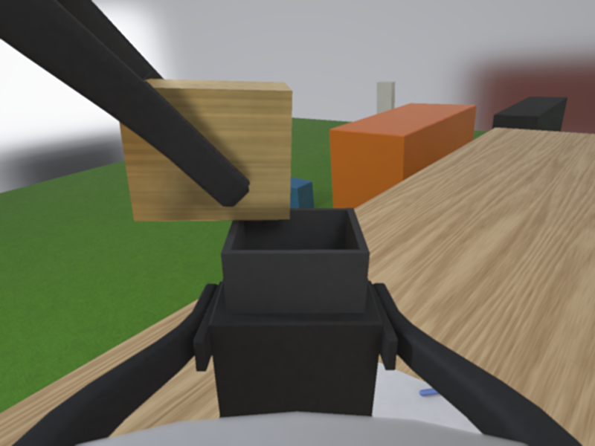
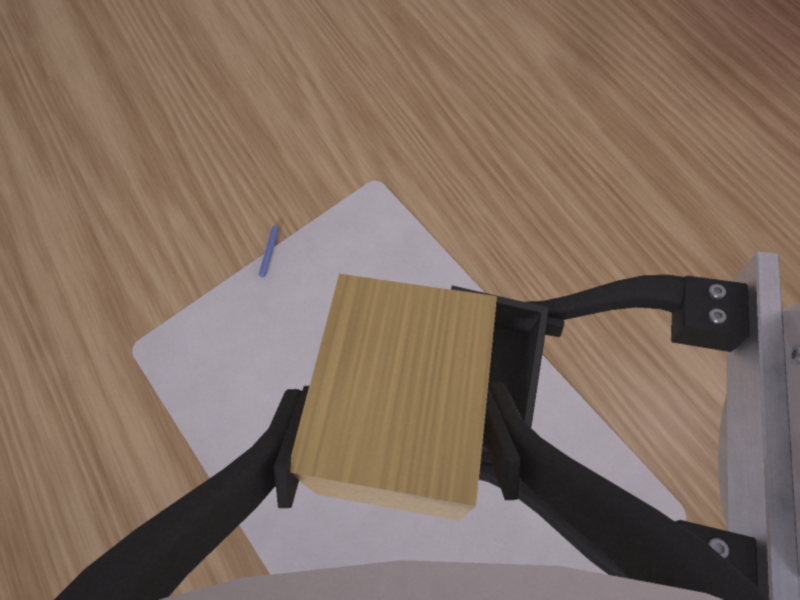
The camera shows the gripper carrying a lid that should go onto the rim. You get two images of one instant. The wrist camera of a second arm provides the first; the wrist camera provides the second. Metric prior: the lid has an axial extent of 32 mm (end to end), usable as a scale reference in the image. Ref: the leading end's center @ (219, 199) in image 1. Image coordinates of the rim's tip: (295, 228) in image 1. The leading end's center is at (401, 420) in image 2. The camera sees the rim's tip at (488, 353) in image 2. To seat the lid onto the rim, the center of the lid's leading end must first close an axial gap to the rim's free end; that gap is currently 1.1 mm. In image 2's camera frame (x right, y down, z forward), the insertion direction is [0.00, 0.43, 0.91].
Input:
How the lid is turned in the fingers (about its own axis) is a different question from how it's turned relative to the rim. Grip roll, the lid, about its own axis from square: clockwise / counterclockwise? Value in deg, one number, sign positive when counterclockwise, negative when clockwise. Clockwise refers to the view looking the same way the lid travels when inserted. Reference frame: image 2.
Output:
-12
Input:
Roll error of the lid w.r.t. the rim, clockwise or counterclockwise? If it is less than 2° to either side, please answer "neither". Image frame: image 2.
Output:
Counterclockwise
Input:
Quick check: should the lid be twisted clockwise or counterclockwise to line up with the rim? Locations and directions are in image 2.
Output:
clockwise
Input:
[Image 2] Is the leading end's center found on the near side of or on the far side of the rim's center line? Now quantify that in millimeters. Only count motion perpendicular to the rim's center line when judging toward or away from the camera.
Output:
Near side, 23.5 mm
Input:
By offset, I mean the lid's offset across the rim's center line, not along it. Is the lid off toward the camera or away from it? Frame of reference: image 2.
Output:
toward
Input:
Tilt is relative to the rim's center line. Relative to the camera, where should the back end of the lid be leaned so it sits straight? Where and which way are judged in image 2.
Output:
Toward the camera
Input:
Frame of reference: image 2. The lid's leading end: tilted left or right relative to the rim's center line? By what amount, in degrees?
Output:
Right, 2°
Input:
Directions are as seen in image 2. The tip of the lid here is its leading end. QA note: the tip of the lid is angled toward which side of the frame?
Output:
Right
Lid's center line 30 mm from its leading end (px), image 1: (213, 92)
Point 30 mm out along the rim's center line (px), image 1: (294, 106)
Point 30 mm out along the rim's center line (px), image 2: (512, 304)
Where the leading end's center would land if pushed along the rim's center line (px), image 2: (401, 421)
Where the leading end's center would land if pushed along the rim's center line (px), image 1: (219, 203)
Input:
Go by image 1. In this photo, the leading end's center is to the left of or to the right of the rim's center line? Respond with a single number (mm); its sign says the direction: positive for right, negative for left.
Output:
-20.2
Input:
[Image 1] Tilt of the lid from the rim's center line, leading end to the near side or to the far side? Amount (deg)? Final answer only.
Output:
Near side, 1°
